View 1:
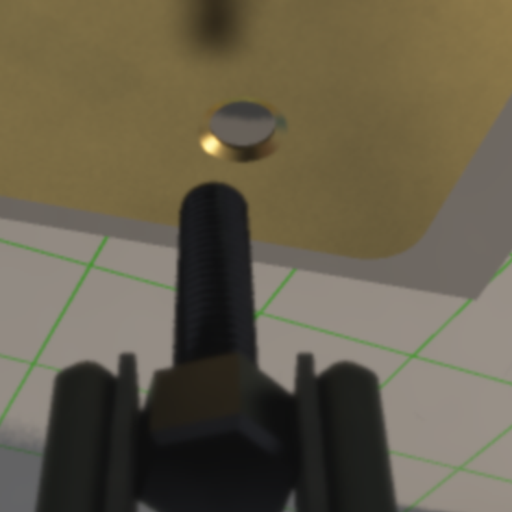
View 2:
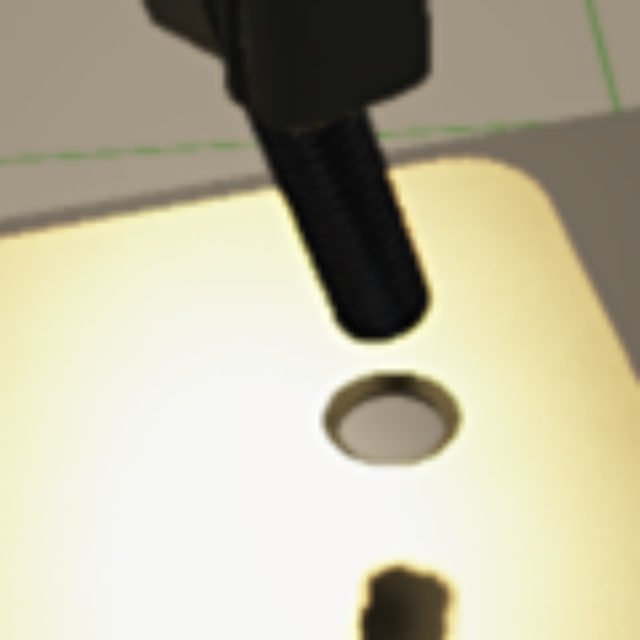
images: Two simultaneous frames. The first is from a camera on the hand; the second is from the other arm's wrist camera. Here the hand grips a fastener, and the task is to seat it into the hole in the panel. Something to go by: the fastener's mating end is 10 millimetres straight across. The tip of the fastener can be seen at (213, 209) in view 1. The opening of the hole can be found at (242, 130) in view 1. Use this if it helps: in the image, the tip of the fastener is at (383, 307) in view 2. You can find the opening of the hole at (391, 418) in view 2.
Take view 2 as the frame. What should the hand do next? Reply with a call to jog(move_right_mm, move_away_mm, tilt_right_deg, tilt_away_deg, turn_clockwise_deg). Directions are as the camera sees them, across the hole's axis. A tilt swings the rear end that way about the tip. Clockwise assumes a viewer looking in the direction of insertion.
jog(0.4, 5.5, 13, 7, 0)
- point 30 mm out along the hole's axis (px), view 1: (247, 278)
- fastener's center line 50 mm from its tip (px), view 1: (216, 486)
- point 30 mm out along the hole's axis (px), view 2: (384, 184)
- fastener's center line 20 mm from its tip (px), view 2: (326, 160)
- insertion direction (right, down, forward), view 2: [-0.02, 0.70, 0.71]
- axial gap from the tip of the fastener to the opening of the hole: 19.8 mm
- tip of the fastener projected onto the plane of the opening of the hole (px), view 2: (388, 457)
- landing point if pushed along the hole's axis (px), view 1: (214, 116)
